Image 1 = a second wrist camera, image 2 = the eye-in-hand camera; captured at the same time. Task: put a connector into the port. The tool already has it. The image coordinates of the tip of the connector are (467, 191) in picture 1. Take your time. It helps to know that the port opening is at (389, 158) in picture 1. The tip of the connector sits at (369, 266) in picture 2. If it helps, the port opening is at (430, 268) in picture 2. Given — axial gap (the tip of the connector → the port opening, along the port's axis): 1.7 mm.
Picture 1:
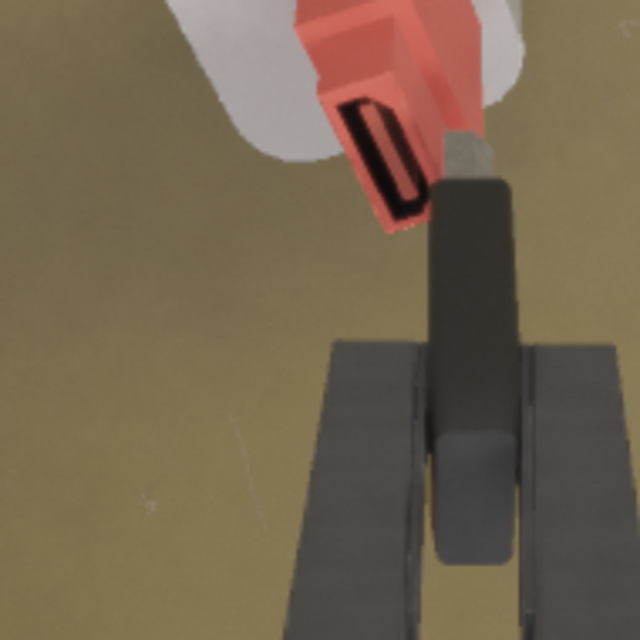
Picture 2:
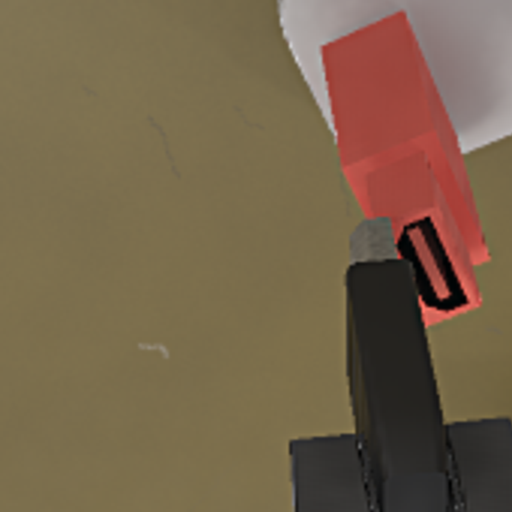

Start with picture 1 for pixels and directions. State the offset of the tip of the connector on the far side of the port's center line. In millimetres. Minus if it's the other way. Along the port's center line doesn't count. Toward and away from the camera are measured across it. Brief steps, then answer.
Picture 1: tip at (467, 191), port at (389, 158)
Picture 2: tip at (369, 266), port at (430, 268)
Let g be the gap along the axis, d the offset away from picture 1's camera, and s the offset to the right in picture 1
s ≈ 7.3 mm
In picture 1 it looks 2.7 mm out along the axis: 0.58 g + 0.81 d - 0.03 s = 2.7
In picture 2 it looks -1.9 mm out along the axis: 0.65 g - 0.75 d - 0.17 s = -1.9
Solving: g = 1.7 mm, d = 2.4 mm
Answer: 2.4

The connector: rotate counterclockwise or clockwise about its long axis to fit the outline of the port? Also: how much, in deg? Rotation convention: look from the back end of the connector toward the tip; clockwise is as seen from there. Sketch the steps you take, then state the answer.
Across its tip, its midline runs from (443, 191) to (492, 191)
Matched to the port, that would run from (445, 198) to (490, 184)
So it's rolled about 21° clockwise
Answer: Counterclockwise, 21 deg

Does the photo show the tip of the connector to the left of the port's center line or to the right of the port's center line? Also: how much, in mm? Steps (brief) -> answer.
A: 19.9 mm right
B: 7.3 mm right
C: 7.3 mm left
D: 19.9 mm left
Tip at (467, 191), port at (389, 158)
Gap along the axis ≈ 1.7 mm
Pushed straight in, it lands at (467, 180)
Its miss has a component of 79.0 px right
Scale that way ≈ 10.78 px/mm
Offset = 79.0 / 10.78 = 7.3 mm
Answer: B

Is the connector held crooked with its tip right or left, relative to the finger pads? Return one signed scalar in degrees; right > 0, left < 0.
-2

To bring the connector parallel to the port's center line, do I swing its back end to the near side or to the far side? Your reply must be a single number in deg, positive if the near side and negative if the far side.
0
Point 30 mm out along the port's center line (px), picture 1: (379, 378)
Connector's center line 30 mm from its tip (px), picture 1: (473, 416)
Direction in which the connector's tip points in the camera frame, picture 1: [-0.03, -0.65, 0.76]
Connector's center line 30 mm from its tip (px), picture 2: (402, 456)
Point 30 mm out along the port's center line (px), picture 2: (472, 454)
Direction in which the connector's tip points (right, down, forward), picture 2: [-0.05, -0.76, 0.65]
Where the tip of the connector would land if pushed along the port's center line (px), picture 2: (367, 257)
